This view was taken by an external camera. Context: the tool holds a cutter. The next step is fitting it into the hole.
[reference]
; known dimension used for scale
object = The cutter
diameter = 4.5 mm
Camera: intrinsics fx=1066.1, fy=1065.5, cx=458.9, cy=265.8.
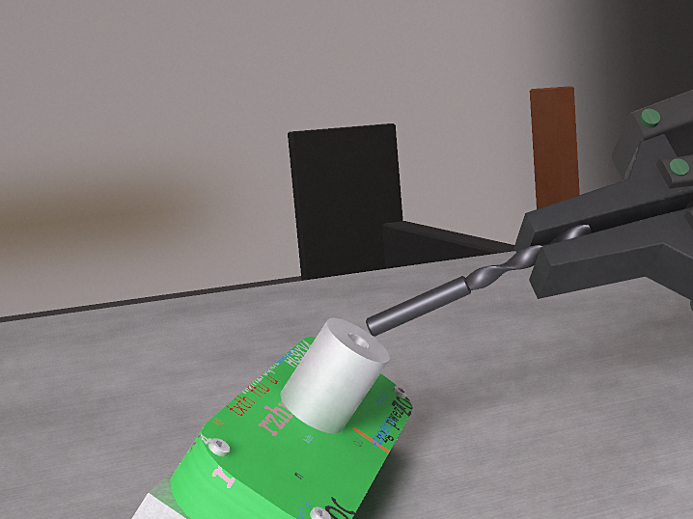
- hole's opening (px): [358, 340]
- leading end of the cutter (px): [369, 328]
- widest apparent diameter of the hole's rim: 22 px
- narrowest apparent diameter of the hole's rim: 7 px
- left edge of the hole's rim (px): [349, 334]
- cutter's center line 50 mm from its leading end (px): [572, 237]
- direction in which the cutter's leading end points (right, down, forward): [-0.91, 0.41, 0.03]
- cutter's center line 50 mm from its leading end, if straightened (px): [492, 142]
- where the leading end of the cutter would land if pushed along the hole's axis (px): [361, 340]
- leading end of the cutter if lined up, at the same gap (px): [366, 327]

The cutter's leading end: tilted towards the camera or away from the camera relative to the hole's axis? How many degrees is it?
towards, 9°

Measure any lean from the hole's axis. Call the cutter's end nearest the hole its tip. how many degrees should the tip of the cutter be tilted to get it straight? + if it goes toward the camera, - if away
-9°

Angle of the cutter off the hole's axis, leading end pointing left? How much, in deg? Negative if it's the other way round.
32

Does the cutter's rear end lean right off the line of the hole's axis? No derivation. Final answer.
yes

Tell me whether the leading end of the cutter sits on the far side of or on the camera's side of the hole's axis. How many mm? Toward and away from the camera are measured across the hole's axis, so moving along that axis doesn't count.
far side, 0.9 mm
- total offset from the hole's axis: 1.0 mm
